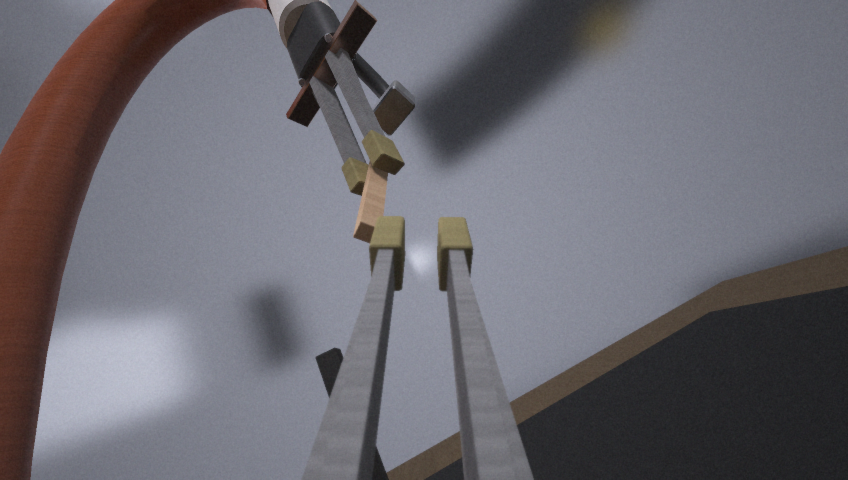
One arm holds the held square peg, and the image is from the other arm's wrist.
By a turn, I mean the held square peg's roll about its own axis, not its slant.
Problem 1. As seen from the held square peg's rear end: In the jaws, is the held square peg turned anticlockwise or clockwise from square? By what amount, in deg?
13.6 deg clockwise
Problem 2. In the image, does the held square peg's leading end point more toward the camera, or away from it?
Toward
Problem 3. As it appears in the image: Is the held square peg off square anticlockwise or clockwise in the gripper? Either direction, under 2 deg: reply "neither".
Anticlockwise
